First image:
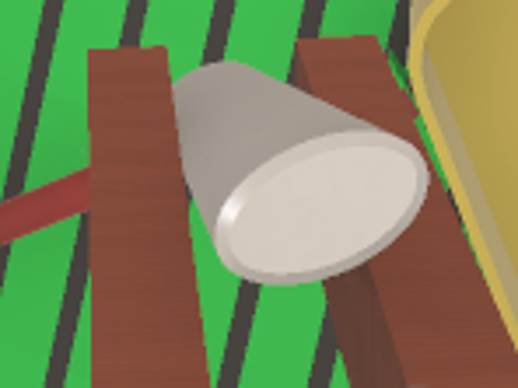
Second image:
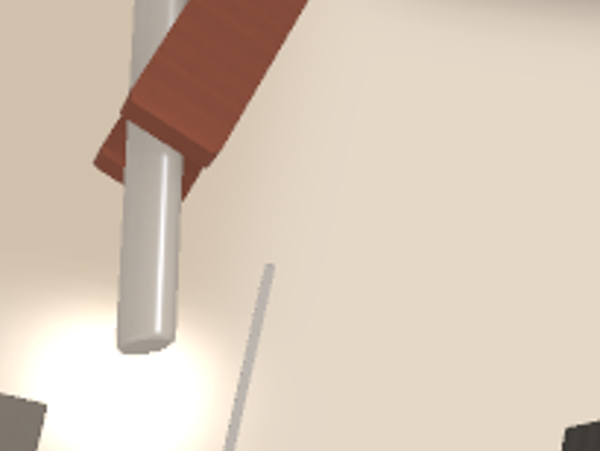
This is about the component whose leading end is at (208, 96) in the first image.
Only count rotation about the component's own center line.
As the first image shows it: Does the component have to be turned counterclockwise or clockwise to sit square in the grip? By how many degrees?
21.3° clockwise
